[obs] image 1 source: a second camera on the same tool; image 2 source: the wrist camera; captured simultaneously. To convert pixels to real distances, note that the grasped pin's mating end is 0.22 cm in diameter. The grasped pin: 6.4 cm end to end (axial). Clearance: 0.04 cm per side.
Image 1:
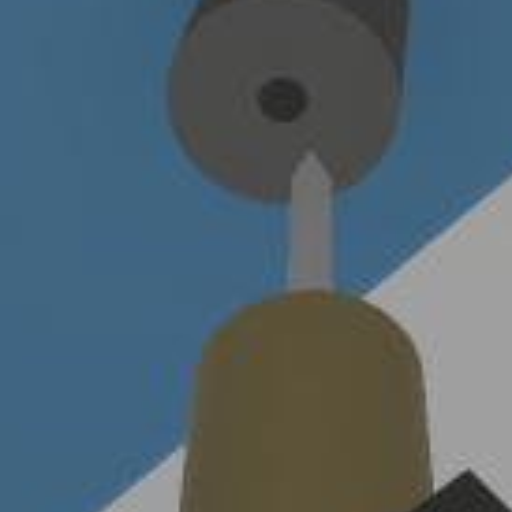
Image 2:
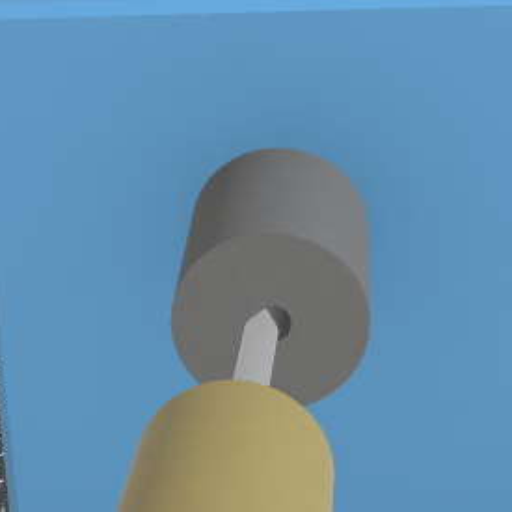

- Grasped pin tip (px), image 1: (311, 154)
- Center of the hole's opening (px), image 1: (283, 100)
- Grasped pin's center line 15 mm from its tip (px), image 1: (309, 305)
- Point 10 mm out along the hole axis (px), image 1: (263, 178)
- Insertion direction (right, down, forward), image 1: [0.00, -0.29, 0.96]
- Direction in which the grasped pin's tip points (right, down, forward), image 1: [-0.08, -0.35, 0.93]
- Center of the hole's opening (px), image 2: (270, 323)
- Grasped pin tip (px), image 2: (264, 311)
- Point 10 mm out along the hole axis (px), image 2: (262, 403)
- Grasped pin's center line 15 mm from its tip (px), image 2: (244, 415)
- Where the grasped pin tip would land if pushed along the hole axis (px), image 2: (267, 288)
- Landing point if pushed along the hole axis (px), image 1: (315, 130)
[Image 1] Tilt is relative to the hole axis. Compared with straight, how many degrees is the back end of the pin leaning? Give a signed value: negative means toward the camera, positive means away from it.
+2.4°
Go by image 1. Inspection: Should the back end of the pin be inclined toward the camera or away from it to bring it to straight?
The back end should be inclined 2.4° toward the camera.
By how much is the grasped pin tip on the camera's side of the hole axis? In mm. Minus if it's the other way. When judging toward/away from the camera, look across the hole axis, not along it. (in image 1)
-1.4
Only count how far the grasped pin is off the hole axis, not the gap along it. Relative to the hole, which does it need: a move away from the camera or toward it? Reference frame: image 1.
toward
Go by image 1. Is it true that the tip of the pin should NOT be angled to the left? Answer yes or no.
yes
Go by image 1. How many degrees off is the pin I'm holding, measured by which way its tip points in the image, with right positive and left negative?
-5.4°
